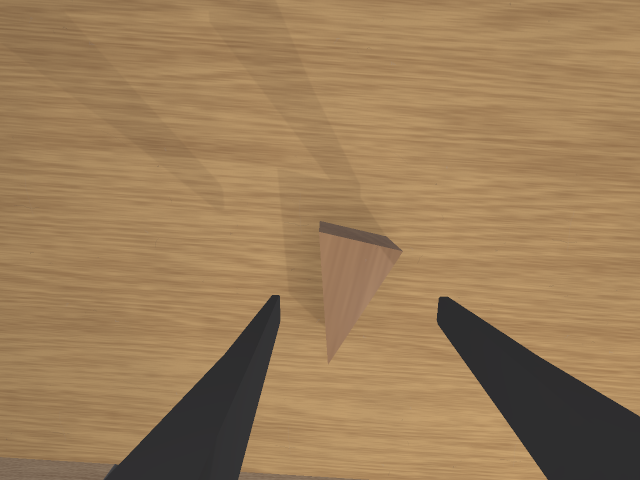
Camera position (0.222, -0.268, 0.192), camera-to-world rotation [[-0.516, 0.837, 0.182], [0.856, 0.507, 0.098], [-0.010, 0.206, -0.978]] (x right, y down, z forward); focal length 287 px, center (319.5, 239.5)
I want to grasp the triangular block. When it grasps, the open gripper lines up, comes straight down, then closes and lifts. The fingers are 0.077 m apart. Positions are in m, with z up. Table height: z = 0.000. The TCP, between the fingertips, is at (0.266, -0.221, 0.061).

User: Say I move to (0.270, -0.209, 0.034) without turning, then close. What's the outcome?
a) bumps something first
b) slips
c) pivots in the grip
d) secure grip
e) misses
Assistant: d

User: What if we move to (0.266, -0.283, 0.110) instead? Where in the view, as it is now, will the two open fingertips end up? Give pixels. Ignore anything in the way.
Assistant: (78, 278) and (331, 280)

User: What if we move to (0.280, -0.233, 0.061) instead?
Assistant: (245, 319) and (400, 320)
